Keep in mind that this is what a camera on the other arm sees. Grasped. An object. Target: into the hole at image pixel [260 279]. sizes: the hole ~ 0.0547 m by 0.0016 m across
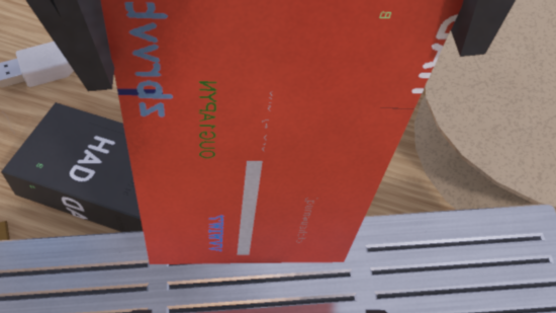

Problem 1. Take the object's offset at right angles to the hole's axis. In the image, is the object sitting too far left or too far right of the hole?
Left
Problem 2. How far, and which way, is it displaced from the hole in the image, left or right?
3.3 mm left
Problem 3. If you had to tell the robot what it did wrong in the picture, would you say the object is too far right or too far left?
I'd say it's too far left.
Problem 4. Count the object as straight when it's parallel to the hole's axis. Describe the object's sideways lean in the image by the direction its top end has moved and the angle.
Right, 5.2°
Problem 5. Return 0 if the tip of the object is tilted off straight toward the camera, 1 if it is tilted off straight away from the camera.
1
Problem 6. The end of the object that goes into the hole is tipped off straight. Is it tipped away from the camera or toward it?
away
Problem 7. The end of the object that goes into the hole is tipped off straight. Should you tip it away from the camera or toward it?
toward
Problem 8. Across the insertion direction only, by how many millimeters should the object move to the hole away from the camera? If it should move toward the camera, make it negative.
+1.8 mm
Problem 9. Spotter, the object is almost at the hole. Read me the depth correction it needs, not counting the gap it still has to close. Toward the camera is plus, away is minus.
-1.8 mm
